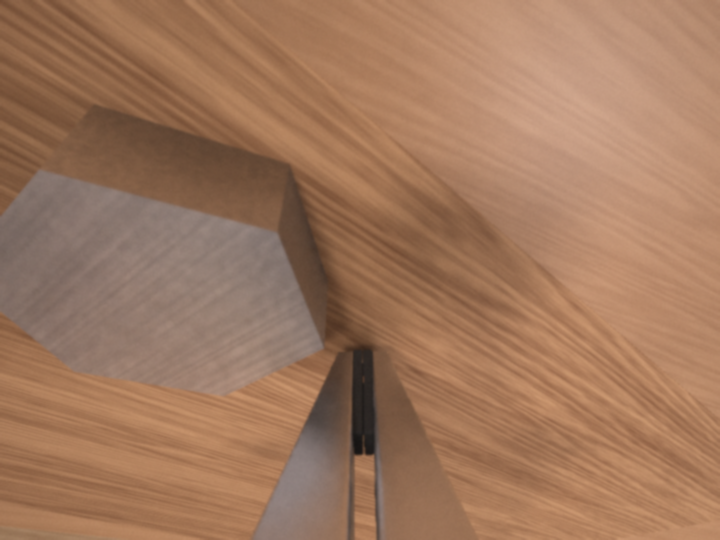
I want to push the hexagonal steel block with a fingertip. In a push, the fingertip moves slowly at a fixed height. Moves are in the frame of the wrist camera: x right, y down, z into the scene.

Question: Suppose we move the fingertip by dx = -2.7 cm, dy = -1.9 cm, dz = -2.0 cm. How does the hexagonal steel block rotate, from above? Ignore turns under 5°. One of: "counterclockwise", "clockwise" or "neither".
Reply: neither

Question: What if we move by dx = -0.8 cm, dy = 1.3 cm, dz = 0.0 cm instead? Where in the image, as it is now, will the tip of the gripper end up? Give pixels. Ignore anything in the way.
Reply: (333, 406)

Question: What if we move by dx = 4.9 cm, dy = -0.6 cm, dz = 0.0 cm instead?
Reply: (534, 342)
